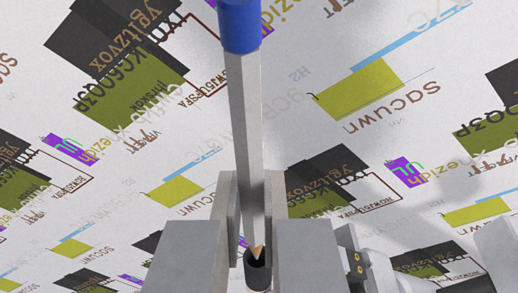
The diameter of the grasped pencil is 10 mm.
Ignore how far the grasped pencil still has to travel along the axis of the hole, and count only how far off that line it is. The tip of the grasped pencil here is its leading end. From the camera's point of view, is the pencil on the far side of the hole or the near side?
The near side
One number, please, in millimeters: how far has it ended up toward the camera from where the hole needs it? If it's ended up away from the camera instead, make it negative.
+3.3 mm
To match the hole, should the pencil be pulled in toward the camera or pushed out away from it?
Pushed out
